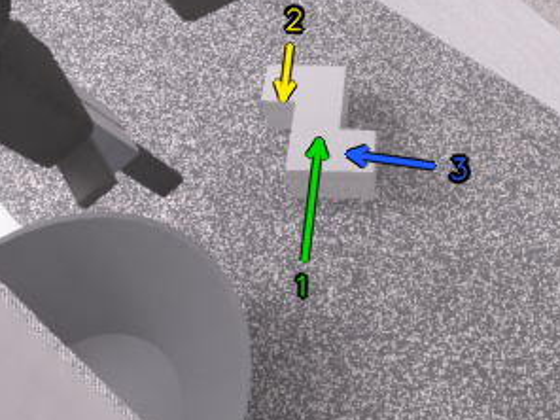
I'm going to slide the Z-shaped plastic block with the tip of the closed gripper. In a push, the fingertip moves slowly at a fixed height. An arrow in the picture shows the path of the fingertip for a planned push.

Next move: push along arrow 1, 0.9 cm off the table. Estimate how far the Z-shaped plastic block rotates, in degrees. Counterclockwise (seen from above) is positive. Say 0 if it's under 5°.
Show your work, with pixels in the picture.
The push goes from (304, 259) to (319, 141).
In the picture, it goes mostly up.
The center of mass is at (319, 129). Projected to the push's height, it's at (320, 135).
The push's line passes through the center of mass.
Pushing up, through the center of mass, slides it with almost no turn.
Answer: 0
